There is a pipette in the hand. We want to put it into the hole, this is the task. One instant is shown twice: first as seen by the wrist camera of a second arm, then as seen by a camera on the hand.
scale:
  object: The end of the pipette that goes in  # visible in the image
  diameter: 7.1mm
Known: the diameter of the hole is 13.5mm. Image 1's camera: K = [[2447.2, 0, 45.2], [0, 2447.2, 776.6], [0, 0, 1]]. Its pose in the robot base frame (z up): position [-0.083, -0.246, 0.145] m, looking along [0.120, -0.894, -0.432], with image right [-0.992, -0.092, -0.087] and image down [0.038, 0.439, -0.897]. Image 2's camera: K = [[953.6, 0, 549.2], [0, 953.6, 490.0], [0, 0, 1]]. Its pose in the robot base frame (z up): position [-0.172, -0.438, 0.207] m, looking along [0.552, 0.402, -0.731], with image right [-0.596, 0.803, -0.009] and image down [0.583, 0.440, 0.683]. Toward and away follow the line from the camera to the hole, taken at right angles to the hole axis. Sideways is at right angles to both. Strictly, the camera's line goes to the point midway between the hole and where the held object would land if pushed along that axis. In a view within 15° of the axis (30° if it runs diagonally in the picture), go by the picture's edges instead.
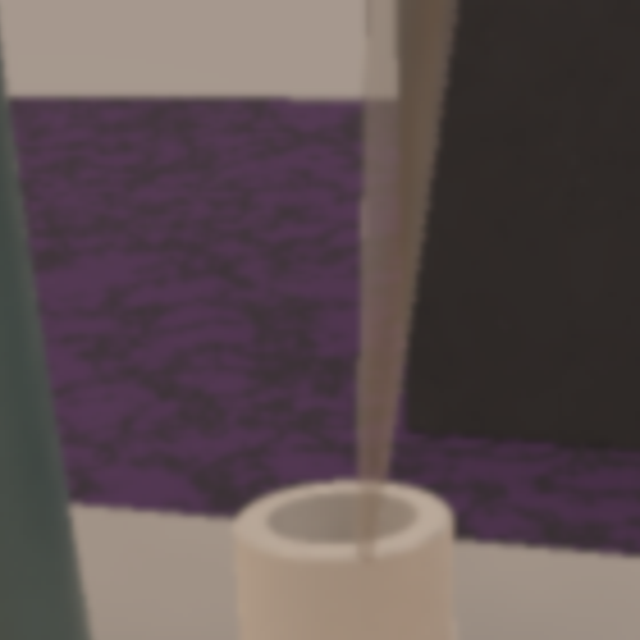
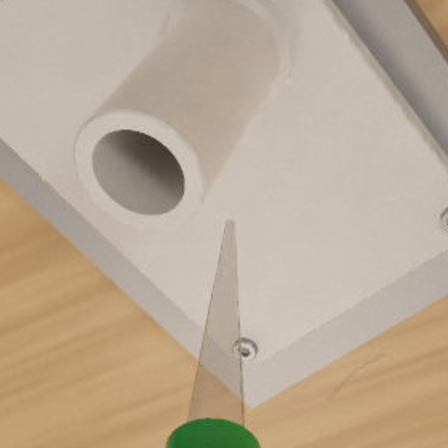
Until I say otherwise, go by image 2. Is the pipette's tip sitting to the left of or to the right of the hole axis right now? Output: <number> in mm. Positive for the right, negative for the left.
+14.2
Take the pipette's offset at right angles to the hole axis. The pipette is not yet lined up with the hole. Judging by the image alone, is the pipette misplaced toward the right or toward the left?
Toward the right
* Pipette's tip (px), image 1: (365, 557)
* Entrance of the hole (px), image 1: (342, 517)
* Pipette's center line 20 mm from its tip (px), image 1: (383, 337)
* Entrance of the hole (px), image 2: (138, 173)
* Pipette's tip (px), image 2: (230, 223)
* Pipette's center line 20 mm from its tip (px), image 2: (225, 295)
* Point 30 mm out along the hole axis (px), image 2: (62, 278)
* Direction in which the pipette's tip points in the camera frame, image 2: [-0.20, -0.69, 0.69]
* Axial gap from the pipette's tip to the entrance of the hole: 1.6 mm
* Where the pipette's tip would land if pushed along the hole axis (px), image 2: (233, 218)
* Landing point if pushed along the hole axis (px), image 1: (366, 576)
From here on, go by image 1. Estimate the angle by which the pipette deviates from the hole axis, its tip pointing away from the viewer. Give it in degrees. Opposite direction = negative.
+11
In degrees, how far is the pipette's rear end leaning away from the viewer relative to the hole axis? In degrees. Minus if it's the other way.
-11
